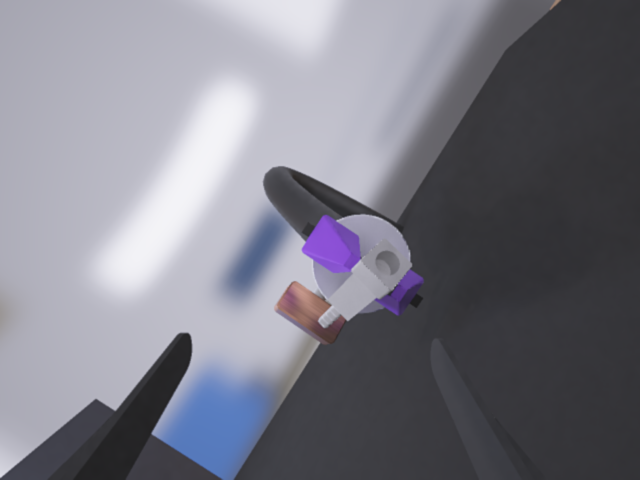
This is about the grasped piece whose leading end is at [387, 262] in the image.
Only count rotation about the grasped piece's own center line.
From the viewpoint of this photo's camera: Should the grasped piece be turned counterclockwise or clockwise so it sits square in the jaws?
counterclockwise
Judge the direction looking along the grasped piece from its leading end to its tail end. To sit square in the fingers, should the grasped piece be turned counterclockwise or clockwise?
counterclockwise
